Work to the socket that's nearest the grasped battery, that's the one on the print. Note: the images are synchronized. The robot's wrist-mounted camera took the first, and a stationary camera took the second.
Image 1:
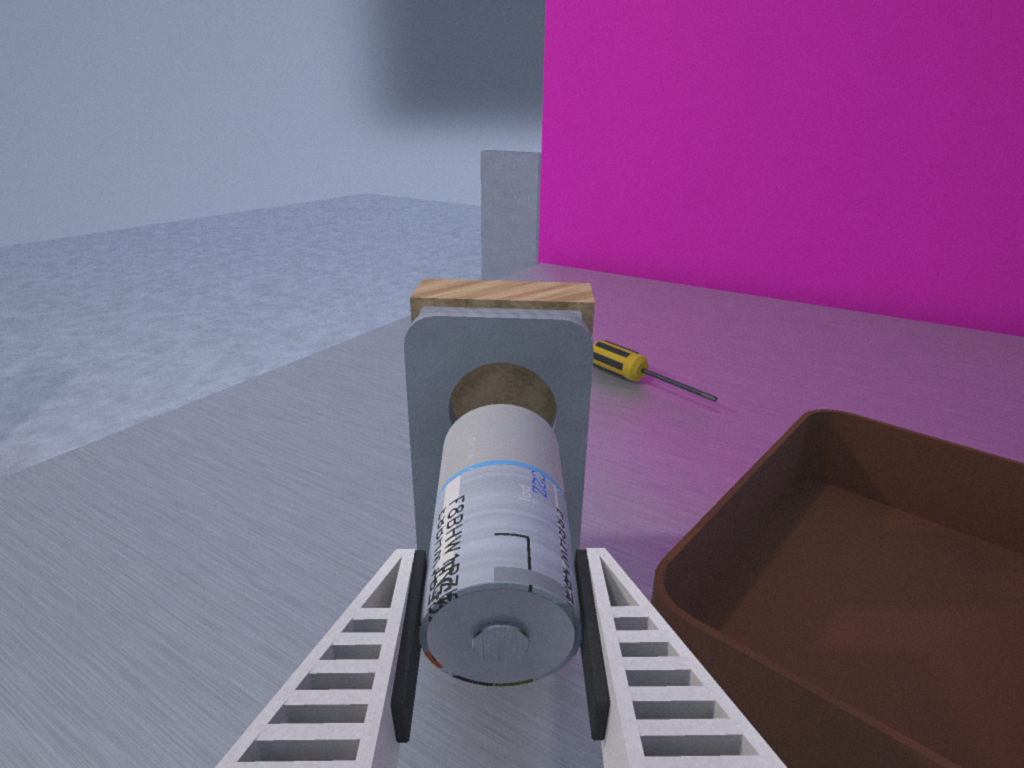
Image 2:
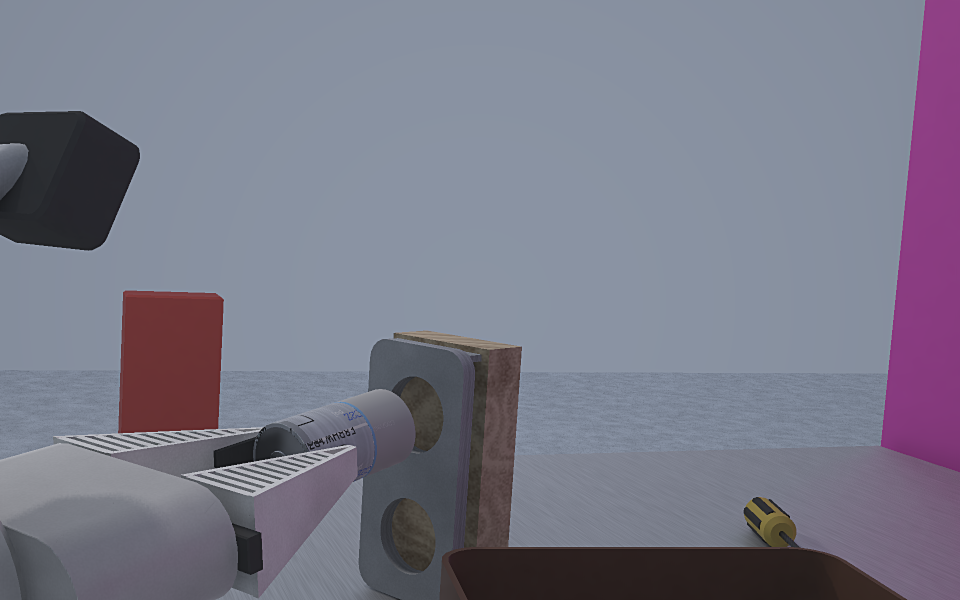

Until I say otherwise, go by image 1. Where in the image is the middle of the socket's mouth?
x=502, y=412
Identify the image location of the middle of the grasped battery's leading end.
x=501, y=451
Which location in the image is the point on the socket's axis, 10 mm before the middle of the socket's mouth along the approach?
x=500, y=428
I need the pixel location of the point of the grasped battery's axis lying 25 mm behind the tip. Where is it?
x=501, y=512
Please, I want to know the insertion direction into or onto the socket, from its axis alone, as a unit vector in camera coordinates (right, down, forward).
[0.05, -0.41, 0.91]
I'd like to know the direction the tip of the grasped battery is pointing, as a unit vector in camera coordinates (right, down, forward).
[-0.02, -0.51, 0.86]
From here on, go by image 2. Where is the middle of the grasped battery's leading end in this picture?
x=386, y=426
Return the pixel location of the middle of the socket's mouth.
x=414, y=414
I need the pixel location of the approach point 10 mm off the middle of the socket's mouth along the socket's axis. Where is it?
x=398, y=417
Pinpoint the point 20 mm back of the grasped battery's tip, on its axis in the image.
x=354, y=438
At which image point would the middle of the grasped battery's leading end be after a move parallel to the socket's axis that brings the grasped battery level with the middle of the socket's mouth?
x=415, y=421
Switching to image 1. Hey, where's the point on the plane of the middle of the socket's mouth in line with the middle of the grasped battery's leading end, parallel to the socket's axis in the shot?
x=505, y=421
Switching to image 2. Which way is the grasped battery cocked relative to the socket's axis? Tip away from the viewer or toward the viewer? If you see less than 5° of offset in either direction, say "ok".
ok
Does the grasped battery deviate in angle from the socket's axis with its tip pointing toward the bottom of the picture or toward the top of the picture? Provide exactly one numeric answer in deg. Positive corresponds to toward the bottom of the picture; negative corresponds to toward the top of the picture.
-8
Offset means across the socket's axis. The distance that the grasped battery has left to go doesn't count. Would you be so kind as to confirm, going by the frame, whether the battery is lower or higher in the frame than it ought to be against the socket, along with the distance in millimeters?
Lower, 3.1 mm
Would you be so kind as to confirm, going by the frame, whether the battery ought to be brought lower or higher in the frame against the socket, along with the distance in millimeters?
Higher, 3.1 mm
